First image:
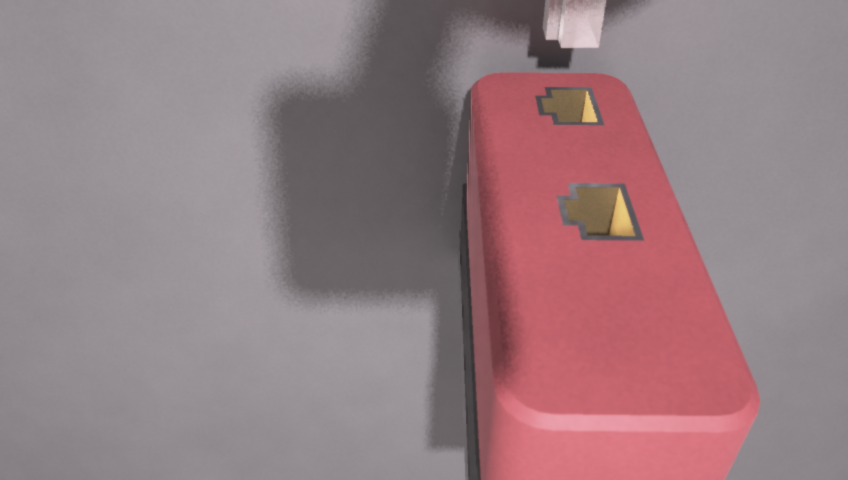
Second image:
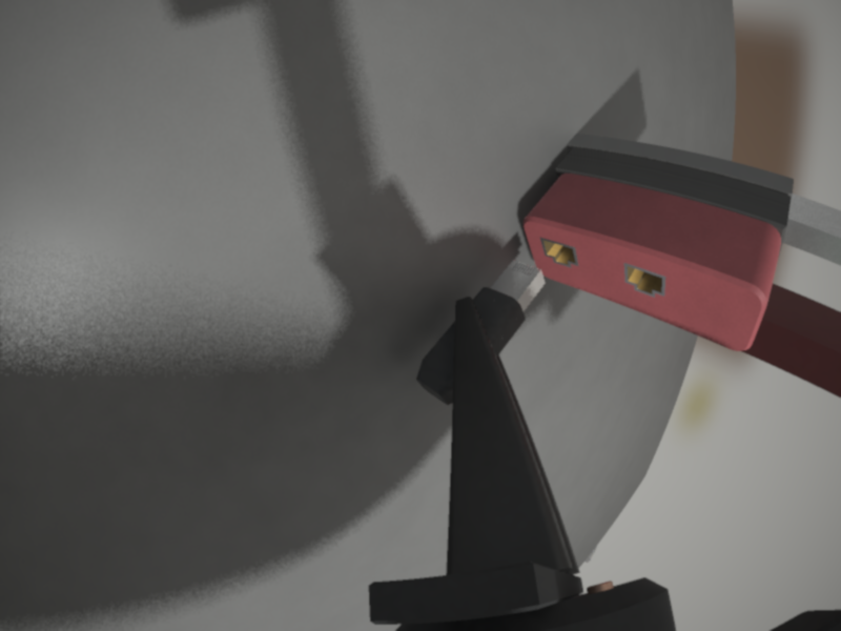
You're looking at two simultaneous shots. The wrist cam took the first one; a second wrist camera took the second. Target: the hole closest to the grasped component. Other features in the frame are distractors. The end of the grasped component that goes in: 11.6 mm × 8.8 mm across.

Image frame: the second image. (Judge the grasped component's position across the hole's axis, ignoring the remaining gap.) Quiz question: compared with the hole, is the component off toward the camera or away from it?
Away from it
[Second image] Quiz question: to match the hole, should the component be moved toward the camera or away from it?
Toward it
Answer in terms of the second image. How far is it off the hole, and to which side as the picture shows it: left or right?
4.1 mm to the left
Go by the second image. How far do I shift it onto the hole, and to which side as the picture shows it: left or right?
4.1 mm to the right
